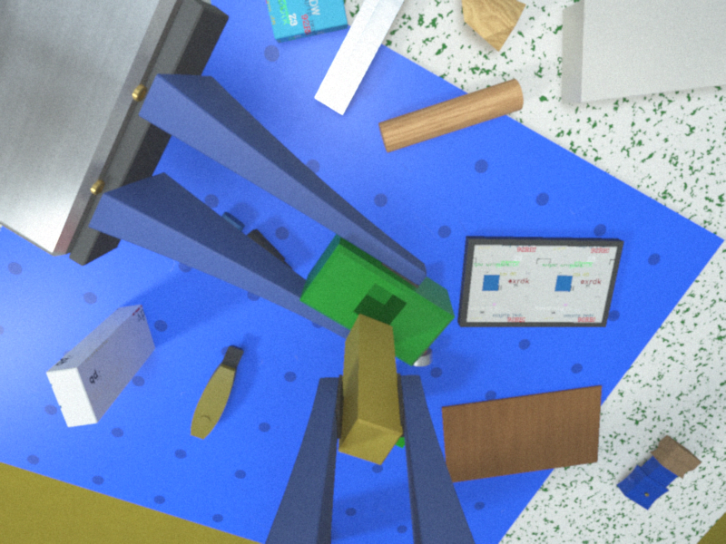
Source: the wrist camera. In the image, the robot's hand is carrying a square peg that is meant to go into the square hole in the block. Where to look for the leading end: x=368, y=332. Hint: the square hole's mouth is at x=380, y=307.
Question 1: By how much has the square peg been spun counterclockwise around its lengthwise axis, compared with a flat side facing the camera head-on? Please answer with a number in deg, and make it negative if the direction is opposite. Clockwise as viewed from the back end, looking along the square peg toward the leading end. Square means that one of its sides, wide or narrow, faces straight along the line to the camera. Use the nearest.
-26
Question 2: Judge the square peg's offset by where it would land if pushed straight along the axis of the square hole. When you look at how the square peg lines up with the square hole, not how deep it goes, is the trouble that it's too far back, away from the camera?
Yes
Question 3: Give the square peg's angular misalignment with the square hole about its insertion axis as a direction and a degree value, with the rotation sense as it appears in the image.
anticlockwise 9 deg
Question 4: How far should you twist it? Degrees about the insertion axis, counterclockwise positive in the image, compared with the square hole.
-9
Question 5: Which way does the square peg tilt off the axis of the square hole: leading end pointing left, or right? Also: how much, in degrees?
2° left
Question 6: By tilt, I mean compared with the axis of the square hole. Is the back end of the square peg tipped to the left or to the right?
right
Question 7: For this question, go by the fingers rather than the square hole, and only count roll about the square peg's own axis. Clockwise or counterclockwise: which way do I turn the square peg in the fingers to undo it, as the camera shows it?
counterclockwise
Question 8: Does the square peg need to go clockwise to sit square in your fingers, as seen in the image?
No
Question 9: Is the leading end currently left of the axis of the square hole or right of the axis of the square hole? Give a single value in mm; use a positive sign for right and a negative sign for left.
-3.7
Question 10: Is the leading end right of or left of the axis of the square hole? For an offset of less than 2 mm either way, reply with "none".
Left
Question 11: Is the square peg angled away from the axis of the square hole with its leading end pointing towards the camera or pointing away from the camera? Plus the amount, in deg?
2° towards
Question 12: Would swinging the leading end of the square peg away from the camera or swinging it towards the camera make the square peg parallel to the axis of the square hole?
Away
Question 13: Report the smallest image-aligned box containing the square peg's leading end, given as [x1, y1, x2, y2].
[347, 314, 389, 350]
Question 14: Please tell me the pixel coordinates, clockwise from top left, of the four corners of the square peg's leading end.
x=360, y=314, x=389, y=326, x=376, y=350, x=347, y=339
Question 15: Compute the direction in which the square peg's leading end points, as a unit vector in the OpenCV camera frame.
[-0.01, -0.45, 0.89]
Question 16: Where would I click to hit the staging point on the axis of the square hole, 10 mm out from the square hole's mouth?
x=380, y=322
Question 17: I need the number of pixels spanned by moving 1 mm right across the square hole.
3.0
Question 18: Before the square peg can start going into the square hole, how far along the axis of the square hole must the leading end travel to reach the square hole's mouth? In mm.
1.7 mm
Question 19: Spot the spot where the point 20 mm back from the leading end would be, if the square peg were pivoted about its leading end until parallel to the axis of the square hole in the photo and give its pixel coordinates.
x=366, y=368
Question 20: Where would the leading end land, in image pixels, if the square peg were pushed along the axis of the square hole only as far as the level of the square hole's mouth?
x=368, y=330
